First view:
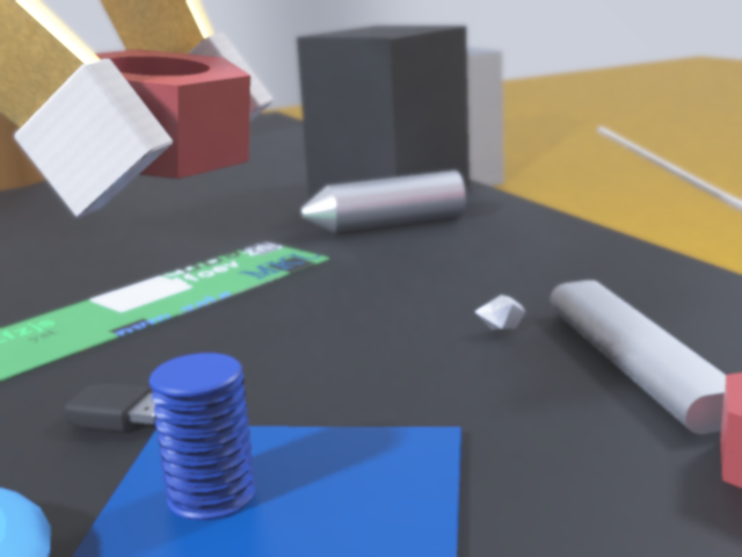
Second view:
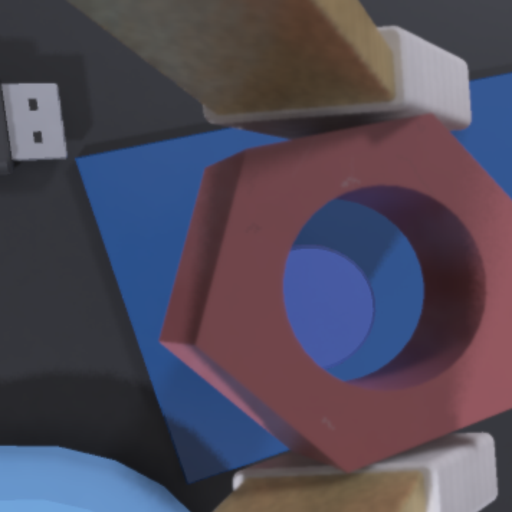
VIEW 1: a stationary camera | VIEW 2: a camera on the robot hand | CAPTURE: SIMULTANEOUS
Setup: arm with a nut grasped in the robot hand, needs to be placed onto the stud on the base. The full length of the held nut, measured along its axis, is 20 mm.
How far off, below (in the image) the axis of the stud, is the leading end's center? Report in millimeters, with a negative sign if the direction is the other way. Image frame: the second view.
-2.3
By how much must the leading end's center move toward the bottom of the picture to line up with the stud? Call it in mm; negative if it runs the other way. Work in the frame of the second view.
2.3
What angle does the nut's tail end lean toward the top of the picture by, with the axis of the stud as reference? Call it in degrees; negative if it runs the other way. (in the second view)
0.0
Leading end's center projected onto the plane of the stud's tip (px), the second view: (281, 295)
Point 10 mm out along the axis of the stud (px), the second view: (320, 308)
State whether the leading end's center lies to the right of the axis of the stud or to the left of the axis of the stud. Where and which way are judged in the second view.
Left
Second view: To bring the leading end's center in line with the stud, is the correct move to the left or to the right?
Right
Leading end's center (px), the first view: (156, 152)
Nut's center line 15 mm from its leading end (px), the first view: (155, 89)
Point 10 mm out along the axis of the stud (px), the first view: (191, 334)
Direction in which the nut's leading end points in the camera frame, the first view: [-0.08, 0.92, 0.38]
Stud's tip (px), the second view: (311, 308)
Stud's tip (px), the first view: (195, 370)
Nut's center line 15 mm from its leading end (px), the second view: (374, 288)
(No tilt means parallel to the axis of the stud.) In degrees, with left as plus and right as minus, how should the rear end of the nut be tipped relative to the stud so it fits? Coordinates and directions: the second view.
+8.3°
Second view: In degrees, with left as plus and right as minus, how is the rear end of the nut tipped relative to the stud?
-8.3°
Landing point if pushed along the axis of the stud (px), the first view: (184, 364)
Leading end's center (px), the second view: (335, 290)
